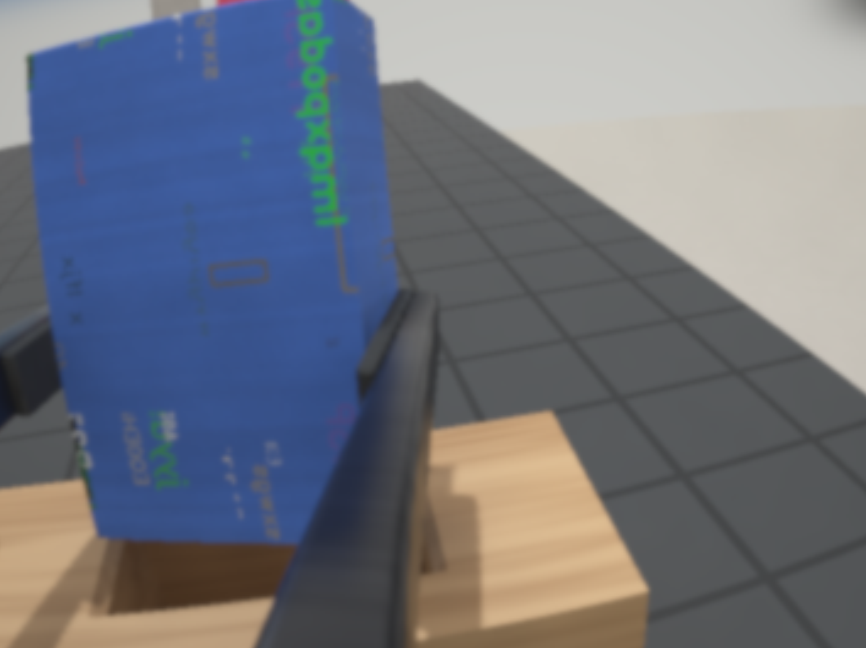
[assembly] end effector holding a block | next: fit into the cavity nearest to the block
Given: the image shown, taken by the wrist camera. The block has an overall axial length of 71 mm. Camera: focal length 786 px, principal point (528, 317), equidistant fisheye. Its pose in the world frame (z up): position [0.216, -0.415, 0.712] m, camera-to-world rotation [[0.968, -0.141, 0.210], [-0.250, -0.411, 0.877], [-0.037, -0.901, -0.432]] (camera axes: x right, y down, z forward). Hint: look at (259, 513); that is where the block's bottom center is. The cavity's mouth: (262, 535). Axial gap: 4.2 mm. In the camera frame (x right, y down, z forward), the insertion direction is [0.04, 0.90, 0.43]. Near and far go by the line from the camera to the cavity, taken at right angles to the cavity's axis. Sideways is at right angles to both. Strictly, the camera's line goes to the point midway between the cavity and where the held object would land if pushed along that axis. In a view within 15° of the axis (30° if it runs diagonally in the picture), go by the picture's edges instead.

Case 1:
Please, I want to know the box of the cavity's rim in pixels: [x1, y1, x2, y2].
[102, 467, 432, 607]
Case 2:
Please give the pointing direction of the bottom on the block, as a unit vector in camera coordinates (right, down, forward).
[0.08, 0.98, 0.17]
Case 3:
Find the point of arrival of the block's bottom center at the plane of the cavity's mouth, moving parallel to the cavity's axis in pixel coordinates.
(265, 534)
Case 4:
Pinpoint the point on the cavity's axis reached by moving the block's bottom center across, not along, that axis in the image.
(256, 514)
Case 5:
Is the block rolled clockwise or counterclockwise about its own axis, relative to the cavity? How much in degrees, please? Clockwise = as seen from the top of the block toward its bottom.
16° clockwise
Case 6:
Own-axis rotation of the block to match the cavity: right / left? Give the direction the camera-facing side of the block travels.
Right
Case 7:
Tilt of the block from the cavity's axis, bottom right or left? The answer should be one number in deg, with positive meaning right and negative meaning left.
-5
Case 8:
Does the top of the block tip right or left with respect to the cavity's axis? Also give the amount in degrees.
5° right
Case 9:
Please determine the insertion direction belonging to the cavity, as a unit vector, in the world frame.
[0.00, 0.00, -1.00]
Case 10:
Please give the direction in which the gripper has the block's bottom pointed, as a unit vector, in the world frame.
[-0.02, -0.28, -0.96]
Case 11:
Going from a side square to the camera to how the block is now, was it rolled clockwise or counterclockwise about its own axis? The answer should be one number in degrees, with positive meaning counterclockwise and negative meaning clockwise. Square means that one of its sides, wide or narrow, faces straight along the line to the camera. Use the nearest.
-26
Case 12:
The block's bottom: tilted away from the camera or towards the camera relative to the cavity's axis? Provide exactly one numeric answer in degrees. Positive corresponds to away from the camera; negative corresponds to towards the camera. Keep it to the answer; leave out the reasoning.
-15
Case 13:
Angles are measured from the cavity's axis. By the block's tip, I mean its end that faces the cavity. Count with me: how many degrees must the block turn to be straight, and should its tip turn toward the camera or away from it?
15 degrees, away from the camera.
